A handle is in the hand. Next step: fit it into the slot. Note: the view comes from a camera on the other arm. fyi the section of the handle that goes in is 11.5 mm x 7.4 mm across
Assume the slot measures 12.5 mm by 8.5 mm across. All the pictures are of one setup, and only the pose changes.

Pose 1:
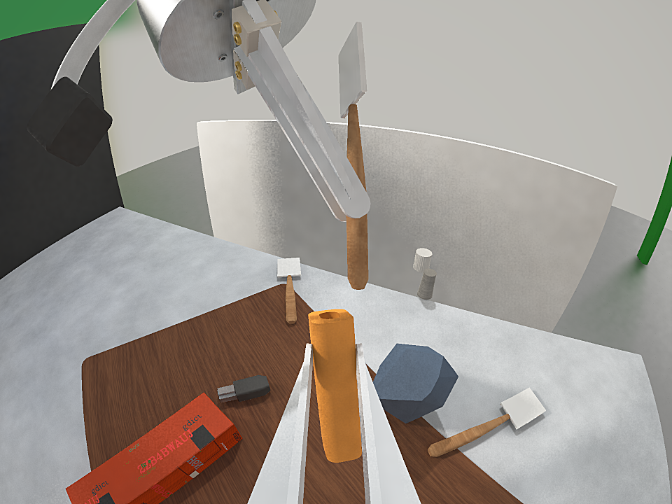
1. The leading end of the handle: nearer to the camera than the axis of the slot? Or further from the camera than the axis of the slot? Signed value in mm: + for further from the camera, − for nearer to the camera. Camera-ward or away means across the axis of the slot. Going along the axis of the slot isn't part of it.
2
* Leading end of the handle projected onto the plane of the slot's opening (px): (359, 311)
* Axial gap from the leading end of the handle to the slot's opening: 10 mm

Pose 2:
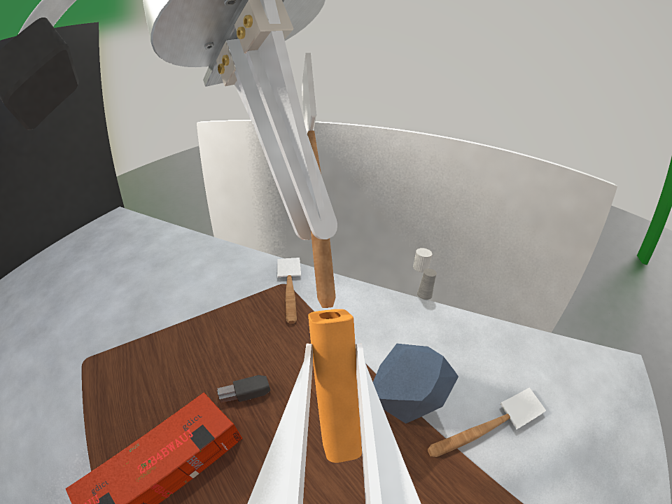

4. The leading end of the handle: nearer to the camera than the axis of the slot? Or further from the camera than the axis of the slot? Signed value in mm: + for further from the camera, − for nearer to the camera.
2
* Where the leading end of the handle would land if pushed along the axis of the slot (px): (328, 314)
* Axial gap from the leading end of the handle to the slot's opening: 3 mm
